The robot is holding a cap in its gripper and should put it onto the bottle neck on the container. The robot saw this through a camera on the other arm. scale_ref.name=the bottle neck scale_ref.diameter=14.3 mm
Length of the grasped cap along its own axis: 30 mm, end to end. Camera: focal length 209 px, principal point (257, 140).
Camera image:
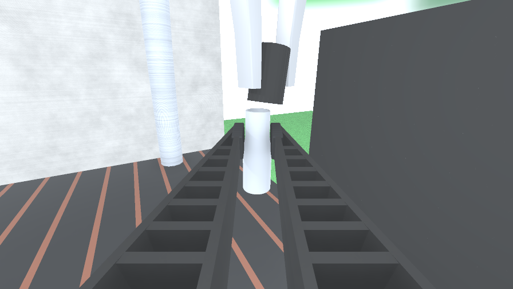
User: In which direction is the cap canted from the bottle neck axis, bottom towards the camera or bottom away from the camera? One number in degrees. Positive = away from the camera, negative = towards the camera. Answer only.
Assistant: -7

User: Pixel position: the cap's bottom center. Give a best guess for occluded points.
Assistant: (264, 102)

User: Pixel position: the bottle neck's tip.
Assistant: (257, 110)

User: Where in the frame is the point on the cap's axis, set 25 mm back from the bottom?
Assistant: (270, 56)

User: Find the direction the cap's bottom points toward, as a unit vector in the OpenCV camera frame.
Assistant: [-0.12, 0.97, 0.20]

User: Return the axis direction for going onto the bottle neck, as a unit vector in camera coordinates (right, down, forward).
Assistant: [-0.01, 0.95, 0.32]

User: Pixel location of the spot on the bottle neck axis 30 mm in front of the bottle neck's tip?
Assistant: (258, 53)

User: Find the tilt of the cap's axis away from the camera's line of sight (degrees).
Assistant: 89°

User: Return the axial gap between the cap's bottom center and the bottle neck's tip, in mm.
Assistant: 3.9 mm

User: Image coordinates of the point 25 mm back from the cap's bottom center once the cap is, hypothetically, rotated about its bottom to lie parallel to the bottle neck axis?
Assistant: (266, 55)

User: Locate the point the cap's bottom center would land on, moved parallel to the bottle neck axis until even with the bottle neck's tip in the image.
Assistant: (264, 109)
